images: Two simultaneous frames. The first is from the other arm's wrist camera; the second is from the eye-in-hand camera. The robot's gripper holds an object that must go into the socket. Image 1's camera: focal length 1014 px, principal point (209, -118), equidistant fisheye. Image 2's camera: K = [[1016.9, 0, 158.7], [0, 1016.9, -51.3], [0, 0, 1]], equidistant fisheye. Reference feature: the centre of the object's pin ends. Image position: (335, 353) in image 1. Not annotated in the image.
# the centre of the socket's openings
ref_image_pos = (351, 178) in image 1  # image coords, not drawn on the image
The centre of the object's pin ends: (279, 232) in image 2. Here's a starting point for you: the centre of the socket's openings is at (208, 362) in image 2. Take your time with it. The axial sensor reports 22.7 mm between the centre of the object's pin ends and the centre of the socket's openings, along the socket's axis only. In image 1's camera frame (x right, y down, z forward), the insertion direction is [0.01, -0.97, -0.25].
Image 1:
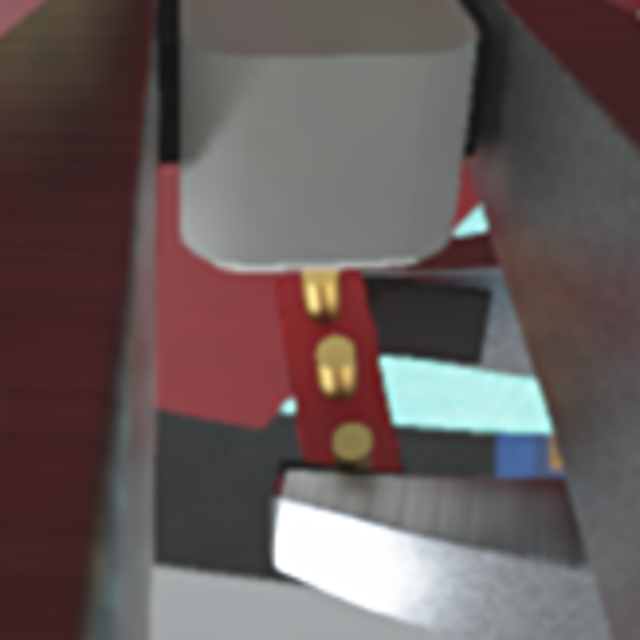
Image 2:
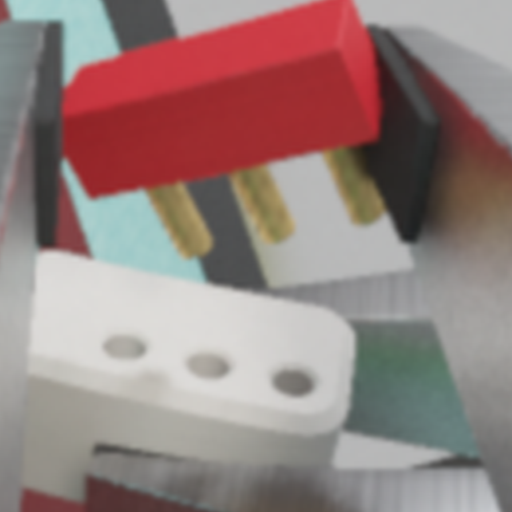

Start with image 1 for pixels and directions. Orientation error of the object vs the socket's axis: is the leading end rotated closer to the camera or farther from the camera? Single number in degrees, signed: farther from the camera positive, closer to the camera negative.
-30

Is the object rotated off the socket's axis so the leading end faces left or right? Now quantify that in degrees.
Left, 4°

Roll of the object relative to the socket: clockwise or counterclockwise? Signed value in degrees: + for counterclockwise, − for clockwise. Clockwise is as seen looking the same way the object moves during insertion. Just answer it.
-3

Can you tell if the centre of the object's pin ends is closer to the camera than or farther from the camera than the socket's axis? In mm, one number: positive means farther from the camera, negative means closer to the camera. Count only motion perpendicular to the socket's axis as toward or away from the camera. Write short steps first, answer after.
Image 1: leading end at (335, 353), socket at (351, 178)
Image 2: leading end at (279, 232), socket at (208, 362)
Let g be the gap along the axis, d the offset away from image 1's camera, and s the offset to the right in image 1
s ≈ -0.1 mm
In image 1 it looks 22.6 mm out along the axis: 0.86 g - 0.52 d = 22.6
In image 2 it looks 6.1 mm across the axis (right is positive): -0.99 d + 0.11 s = 6.1
Solving: g = 22.5 mm, d = -6.2 mm
Answer: -6.2

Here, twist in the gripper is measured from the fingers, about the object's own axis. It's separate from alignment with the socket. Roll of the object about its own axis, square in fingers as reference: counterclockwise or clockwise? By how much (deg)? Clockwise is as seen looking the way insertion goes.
Clockwise, 19°
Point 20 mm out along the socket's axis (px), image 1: (340, 308)
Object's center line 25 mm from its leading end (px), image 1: (340, 407)
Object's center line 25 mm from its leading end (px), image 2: (202, 74)
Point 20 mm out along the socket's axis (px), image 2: (228, 245)
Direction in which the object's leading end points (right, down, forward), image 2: [0.41, 0.86, 0.31]
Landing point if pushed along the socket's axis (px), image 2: (252, 365)
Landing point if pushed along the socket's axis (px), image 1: (348, 205)
